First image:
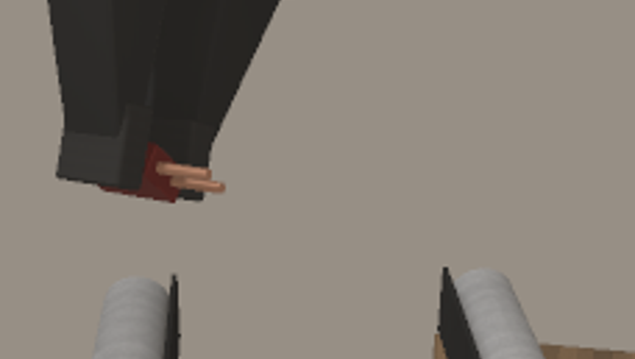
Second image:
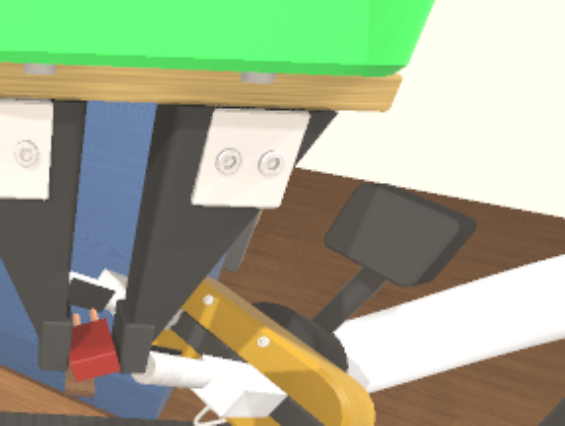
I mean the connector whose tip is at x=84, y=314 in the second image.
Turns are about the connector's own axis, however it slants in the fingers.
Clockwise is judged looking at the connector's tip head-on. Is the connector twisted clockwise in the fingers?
Yes
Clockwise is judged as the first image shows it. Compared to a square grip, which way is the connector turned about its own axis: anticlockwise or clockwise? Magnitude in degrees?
Clockwise, 20°
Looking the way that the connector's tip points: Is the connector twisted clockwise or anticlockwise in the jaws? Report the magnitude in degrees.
Anticlockwise, 20°
